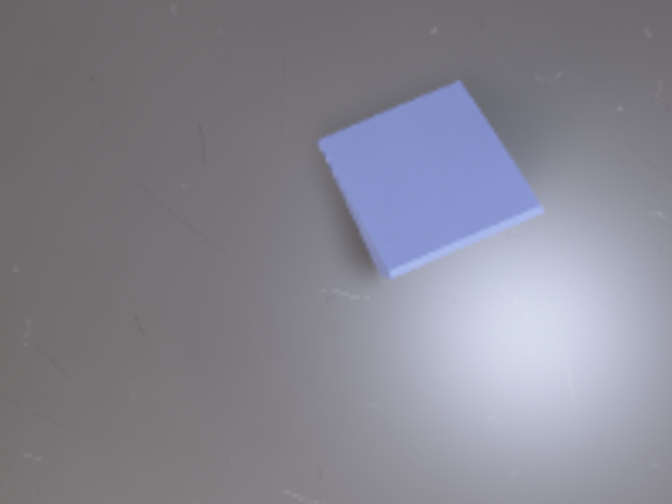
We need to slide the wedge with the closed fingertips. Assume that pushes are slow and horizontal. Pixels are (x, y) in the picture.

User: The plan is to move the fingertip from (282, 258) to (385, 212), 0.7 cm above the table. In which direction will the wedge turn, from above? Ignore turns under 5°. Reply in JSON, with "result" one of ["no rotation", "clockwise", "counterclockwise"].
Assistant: {"result": "no rotation"}
